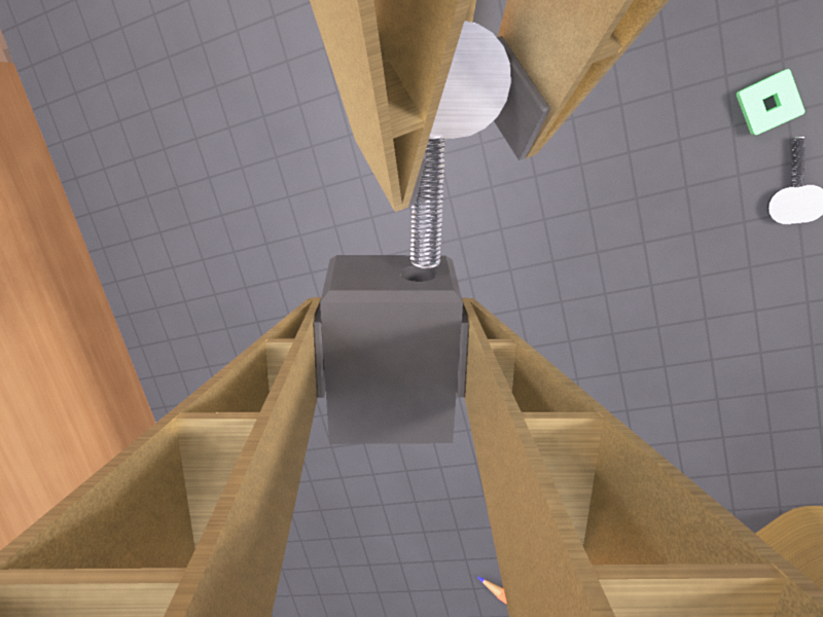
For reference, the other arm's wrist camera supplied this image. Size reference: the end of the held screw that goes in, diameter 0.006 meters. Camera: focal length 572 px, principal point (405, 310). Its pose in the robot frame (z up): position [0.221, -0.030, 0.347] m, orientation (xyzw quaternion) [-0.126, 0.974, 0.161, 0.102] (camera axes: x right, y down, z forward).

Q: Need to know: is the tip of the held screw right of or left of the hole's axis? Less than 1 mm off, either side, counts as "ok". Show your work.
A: Leading end at (425, 262), hole at (418, 273)
Gap along the axis ≈ 2.1 mm
Pushed straight in, it lands at (424, 272)
Its miss has a component of 6.7 px right
Scale that way ≈ 4.93 px/mm
Offset = 6.7 / 4.93 = 1.4 mm
Final answer: Right

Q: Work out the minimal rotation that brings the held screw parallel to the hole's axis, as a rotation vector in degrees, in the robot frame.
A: [0, 0, 0]

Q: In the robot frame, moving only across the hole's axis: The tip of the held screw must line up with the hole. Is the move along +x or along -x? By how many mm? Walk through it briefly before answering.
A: Move right ≈ -1.4 mm, along [-0.96, -0.19, -0.21]
Move farther from the camera ≈ -0.7 mm, along [0.24, -0.15, -0.96]
x: -1.4 × -0.96 + -0.7 × 0.24 = 1.2 mm
Final answer: 1.2 mm +x

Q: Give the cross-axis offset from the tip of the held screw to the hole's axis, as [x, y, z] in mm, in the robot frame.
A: [1.1, 0.4, 1.0]

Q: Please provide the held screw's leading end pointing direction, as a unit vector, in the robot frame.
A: [-0.15, 0.97, -0.19]

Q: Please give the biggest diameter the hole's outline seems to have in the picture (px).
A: 35

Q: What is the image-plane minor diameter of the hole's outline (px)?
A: 15

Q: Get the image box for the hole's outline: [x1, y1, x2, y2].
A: [400, 266, 435, 280]

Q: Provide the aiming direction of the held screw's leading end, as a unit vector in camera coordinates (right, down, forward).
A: [-0.01, 0.88, 0.48]

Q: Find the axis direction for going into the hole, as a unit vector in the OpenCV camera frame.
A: [-0.01, 0.88, 0.48]

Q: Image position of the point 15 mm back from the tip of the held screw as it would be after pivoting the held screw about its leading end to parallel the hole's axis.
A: (427, 190)
